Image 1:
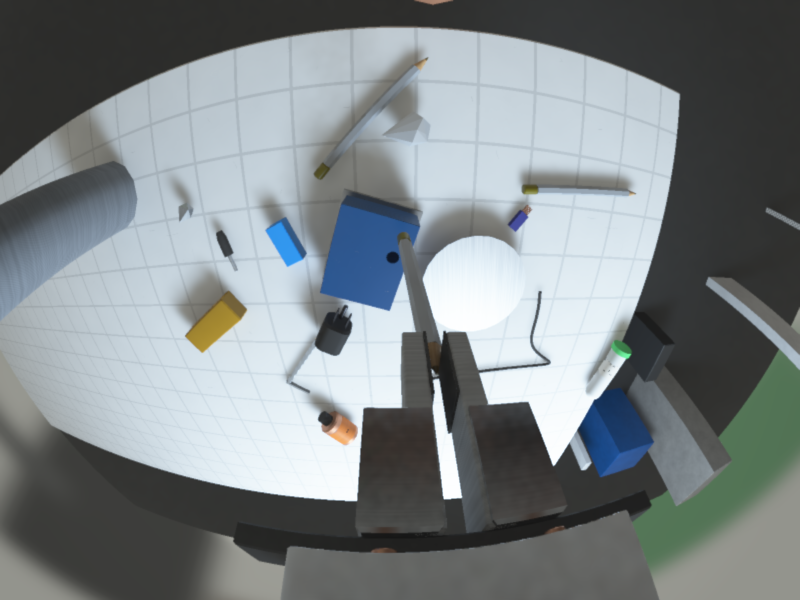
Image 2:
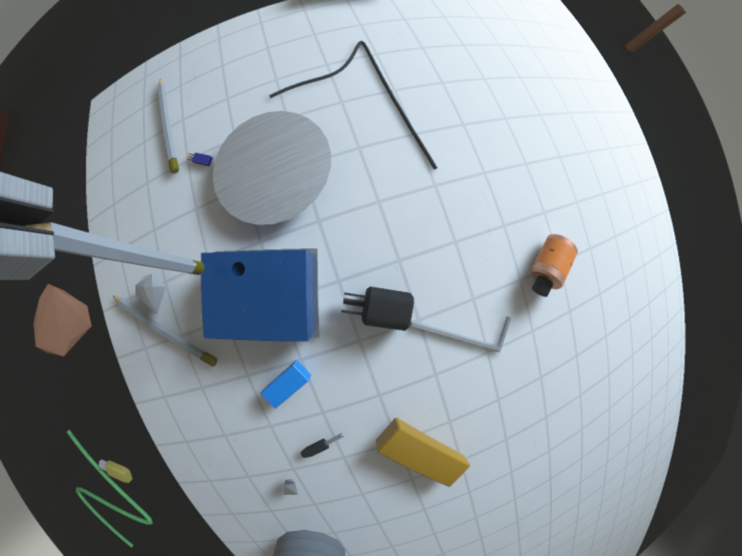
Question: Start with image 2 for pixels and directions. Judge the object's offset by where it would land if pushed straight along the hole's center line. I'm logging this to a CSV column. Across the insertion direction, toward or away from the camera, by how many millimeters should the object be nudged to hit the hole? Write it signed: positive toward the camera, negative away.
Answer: 23

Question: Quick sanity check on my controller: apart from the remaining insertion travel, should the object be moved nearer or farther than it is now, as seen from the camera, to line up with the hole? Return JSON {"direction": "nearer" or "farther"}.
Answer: {"direction": "nearer"}

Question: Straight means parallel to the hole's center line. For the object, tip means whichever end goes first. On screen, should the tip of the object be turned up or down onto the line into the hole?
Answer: up

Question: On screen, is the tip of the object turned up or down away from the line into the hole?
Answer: down
